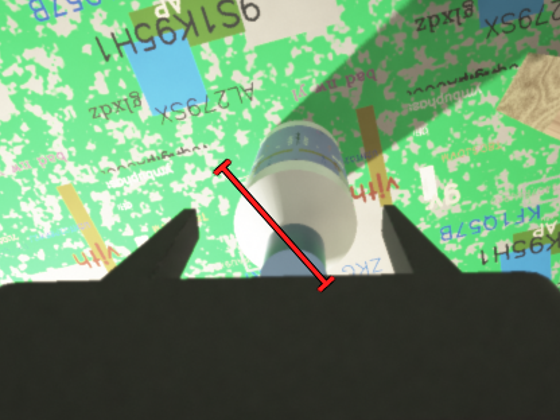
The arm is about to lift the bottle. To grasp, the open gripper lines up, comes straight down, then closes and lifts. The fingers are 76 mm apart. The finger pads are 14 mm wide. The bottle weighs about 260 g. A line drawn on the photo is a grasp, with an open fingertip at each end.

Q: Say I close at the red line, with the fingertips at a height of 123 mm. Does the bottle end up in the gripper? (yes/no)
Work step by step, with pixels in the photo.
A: Open fingertips: [222, 167] and [326, 283]
Way in: clear.
The fingers overlap it by 22 mm from their tips.
Width at the pads: 29 mm
Once gripped, the pads press on it head-on.
Weight: about 260 g
Center of mass: [297, 193], 0 mm horizontally from the middle of where it's gripped
The pads can hold that.
Answer: yes
